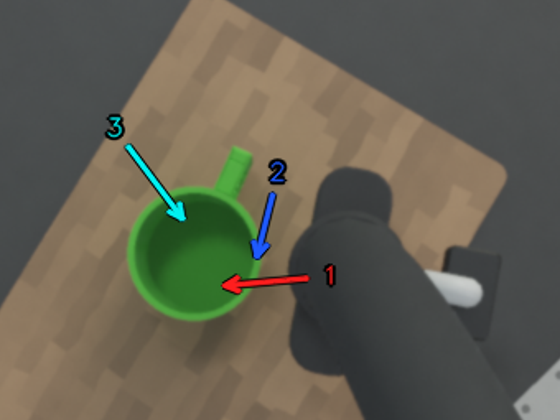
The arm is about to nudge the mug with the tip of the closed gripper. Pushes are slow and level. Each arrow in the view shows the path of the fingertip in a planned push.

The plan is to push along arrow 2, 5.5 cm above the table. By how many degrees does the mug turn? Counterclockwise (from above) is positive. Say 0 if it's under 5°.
-29

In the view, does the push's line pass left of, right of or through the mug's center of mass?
Right of it

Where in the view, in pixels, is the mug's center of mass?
[203, 245]

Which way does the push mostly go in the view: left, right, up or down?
down

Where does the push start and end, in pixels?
From [272, 194] to [257, 256]
